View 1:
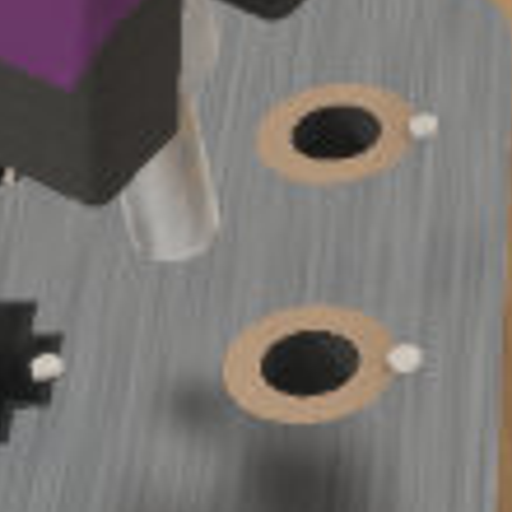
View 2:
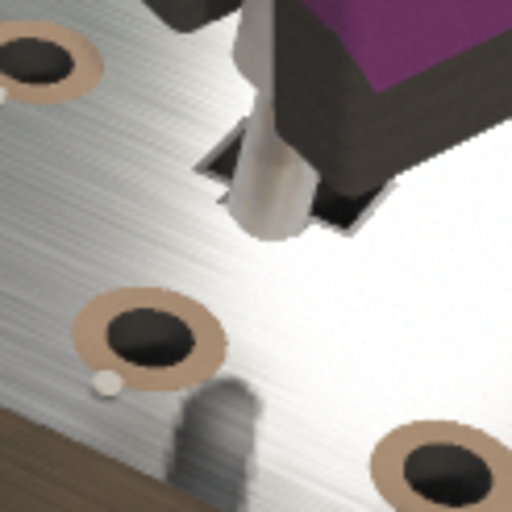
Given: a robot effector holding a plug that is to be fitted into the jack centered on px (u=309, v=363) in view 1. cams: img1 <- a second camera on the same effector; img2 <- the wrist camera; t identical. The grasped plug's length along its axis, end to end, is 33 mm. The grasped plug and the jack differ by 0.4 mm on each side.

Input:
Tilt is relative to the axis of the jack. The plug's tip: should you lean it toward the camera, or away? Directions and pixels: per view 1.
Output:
away

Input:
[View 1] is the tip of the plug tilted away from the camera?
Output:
no

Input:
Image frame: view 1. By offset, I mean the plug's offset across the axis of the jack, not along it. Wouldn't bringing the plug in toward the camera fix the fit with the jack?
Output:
Yes

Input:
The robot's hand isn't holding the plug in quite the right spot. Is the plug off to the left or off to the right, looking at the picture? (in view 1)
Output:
It's off to the left.

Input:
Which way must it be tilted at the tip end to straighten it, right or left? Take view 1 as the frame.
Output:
left

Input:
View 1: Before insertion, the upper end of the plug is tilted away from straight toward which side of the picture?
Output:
Left
